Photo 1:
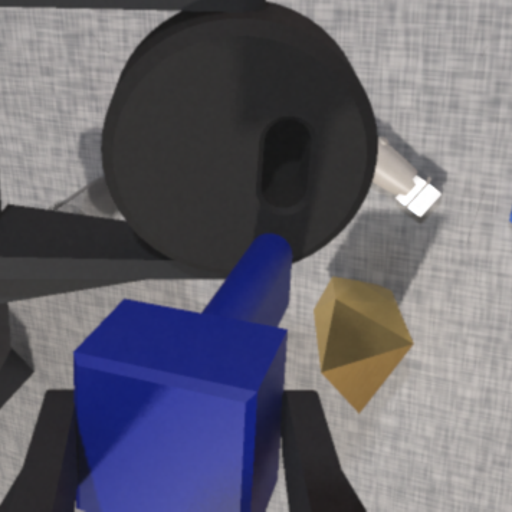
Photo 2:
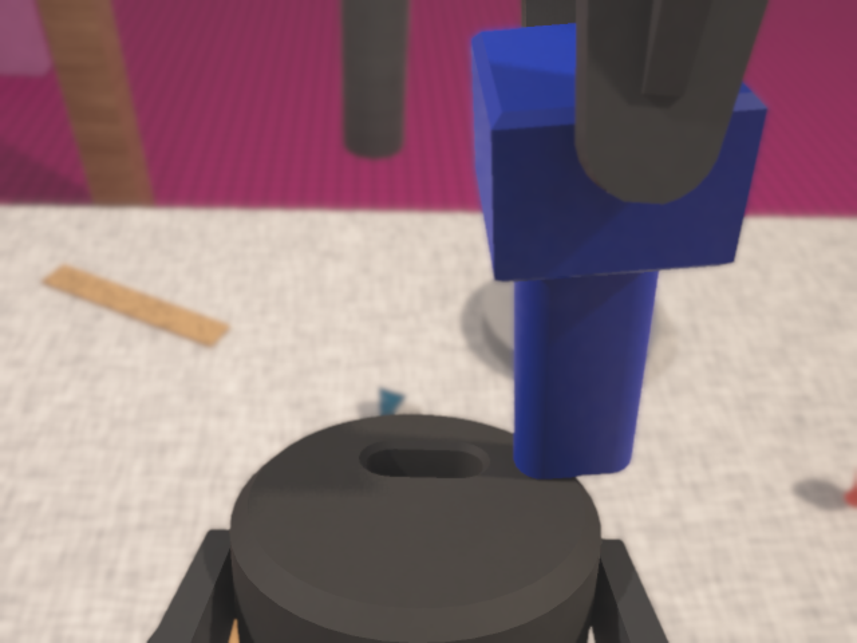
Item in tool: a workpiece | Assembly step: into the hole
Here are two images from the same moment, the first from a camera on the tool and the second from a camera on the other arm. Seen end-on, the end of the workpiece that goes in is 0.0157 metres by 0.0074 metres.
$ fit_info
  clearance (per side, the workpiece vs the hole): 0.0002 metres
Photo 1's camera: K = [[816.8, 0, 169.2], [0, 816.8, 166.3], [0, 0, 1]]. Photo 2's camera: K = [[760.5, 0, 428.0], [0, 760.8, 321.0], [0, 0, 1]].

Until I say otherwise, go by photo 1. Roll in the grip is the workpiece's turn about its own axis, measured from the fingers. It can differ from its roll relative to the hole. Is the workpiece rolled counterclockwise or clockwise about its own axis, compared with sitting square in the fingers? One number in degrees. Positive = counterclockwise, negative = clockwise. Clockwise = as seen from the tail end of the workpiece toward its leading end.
-1
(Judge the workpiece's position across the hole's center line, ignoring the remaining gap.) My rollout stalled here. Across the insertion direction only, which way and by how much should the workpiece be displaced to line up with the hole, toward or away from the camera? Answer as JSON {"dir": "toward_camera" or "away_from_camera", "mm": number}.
{"dir": "toward_camera", "mm": 19}
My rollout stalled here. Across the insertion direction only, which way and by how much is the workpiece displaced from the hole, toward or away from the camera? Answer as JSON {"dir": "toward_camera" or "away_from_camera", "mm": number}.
{"dir": "away_from_camera", "mm": 19}
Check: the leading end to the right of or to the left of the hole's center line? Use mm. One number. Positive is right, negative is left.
-5
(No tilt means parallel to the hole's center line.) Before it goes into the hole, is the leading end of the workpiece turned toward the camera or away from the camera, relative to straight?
away
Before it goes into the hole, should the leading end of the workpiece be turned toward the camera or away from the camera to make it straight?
toward
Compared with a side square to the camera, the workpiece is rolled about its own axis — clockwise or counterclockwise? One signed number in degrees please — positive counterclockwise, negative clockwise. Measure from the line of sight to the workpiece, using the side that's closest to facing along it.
+25
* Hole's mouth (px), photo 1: (286, 166)
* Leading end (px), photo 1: (270, 275)
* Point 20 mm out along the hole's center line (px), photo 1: (297, 222)
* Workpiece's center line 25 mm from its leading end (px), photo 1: (228, 342)
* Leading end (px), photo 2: (572, 456)
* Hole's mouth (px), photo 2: (424, 458)
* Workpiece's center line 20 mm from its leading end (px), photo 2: (580, 342)
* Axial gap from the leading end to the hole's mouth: 2 mm
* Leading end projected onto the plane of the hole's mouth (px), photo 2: (571, 467)
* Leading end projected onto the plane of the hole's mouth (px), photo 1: (269, 270)
